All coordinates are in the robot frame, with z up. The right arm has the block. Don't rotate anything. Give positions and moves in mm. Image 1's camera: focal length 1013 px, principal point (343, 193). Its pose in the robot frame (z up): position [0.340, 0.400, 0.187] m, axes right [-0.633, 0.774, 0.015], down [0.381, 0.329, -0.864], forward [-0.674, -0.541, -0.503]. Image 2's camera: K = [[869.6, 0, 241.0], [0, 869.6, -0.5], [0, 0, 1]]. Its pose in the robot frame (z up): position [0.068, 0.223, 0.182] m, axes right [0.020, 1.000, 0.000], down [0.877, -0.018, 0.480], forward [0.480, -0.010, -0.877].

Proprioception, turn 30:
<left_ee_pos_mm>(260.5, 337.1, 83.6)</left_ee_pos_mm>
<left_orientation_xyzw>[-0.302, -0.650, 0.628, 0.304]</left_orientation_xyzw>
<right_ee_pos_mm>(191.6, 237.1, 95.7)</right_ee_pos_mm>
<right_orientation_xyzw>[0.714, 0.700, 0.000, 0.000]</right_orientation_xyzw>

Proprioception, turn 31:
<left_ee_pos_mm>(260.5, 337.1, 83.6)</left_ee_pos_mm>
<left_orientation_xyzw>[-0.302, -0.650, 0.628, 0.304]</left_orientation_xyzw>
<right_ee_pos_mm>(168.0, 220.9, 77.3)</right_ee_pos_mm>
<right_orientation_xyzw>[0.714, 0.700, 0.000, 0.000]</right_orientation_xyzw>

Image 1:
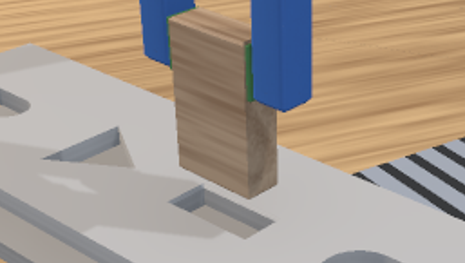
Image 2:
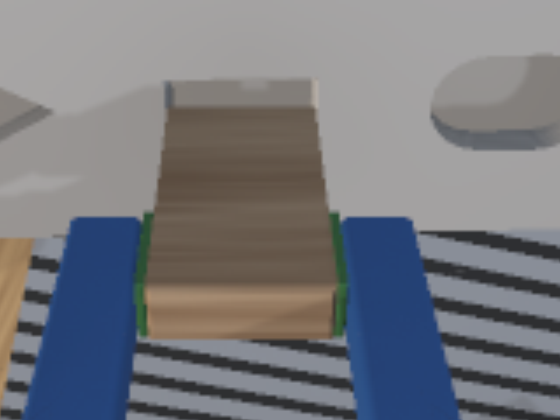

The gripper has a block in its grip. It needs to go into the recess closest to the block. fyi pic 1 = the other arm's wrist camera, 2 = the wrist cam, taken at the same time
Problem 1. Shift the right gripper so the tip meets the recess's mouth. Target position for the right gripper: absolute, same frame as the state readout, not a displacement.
(170.4, 220.9, 67.8)
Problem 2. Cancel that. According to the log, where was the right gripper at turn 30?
(191.6, 237.1, 95.7)
